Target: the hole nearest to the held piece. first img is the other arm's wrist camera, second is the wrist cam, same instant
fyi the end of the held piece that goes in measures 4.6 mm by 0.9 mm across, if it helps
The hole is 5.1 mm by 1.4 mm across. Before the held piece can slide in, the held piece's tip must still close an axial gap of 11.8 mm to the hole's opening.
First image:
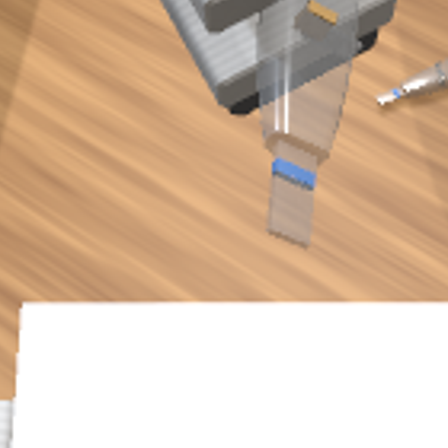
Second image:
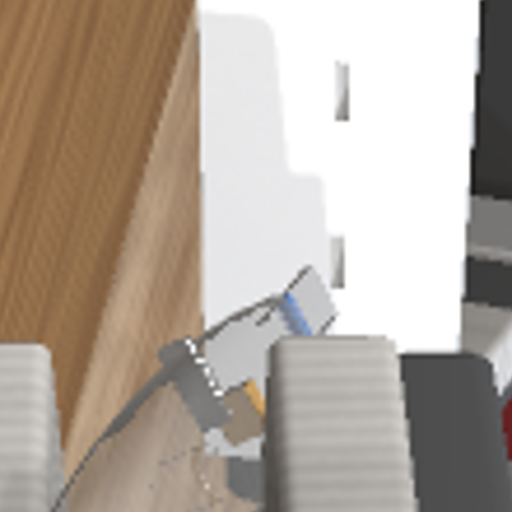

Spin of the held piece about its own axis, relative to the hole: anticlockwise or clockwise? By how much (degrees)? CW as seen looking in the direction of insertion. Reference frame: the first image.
31° anticlockwise

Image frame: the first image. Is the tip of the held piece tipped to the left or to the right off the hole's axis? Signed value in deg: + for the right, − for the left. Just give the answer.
-4

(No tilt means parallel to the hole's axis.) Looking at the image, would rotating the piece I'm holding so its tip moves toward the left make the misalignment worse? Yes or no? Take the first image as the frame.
Yes

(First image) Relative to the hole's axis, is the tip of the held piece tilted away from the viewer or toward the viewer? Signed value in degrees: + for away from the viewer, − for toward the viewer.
-7

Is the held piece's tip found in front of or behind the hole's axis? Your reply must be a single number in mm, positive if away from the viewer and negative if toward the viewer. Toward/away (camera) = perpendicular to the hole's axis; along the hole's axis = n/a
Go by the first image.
0

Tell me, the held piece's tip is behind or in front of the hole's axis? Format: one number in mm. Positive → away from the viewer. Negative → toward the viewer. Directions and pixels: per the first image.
0
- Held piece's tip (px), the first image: [288, 239]
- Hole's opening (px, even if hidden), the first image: [262, 349]
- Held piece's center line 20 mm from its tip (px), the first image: [302, 83]
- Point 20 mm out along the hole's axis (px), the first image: [263, 166]
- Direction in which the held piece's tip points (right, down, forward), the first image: [-0.08, 0.91, -0.41]
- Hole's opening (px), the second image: [337, 262]
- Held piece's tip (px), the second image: [321, 290]
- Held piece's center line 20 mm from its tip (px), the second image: [252, 380]
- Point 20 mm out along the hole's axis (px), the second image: [308, 362]
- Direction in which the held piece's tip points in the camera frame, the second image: [0.30, -0.38, 0.87]
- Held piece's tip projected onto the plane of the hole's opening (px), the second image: [337, 236]
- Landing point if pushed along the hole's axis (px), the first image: [288, 349]

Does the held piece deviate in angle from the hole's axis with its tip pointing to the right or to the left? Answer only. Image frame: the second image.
Right

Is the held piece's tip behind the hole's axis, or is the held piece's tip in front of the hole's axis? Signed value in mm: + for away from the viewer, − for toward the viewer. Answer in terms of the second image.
-2

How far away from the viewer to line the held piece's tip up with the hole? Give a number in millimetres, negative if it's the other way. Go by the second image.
2
